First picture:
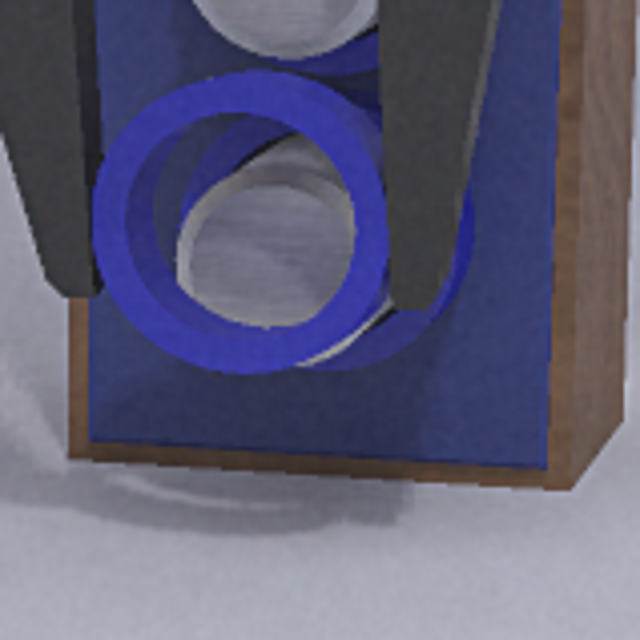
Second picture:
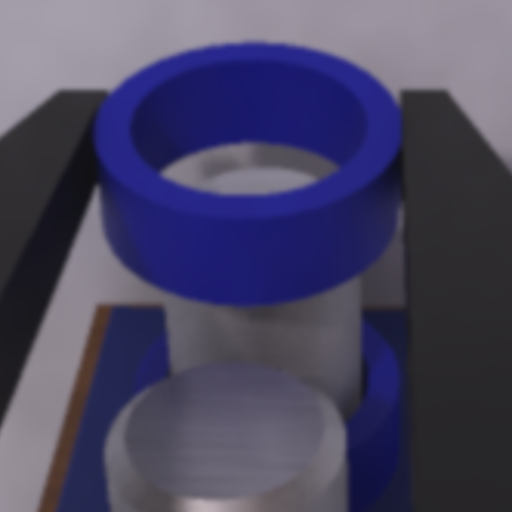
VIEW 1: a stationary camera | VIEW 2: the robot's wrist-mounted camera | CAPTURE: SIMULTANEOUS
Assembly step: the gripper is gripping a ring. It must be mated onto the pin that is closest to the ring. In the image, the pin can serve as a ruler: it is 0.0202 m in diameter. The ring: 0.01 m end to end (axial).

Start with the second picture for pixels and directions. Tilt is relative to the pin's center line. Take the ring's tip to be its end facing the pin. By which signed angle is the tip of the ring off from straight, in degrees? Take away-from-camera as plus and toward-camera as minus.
+3°

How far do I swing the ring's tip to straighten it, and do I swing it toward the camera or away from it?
3°, toward the camera

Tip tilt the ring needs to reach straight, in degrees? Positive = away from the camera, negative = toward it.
-3°

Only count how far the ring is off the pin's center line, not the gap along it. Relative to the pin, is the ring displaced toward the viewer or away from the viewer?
Toward the viewer

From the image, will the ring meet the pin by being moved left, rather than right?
No

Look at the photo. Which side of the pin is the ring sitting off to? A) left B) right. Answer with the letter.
A

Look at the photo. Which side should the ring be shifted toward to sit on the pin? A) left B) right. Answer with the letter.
B
